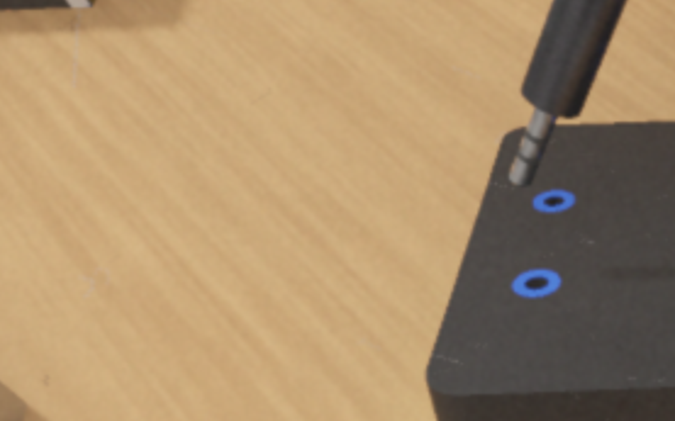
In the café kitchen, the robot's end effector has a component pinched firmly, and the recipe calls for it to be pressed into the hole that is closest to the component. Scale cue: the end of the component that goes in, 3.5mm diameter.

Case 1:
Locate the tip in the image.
(519, 181)

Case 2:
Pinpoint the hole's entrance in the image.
(536, 283)

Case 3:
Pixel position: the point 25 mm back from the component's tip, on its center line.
(578, 29)

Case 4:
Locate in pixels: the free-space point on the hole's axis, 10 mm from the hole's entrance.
(527, 227)

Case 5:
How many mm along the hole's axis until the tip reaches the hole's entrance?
16 mm

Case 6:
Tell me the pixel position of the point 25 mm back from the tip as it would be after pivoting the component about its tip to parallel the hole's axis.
(491, 13)

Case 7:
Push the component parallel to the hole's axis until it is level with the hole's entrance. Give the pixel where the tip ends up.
(534, 274)

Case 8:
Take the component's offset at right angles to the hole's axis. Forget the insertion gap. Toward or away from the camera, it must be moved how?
Toward the camera

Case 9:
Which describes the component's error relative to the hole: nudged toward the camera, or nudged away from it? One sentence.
It's nudged away from the camera.

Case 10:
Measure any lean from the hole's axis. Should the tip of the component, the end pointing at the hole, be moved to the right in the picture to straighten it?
Yes

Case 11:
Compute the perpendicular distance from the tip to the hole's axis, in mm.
3 mm
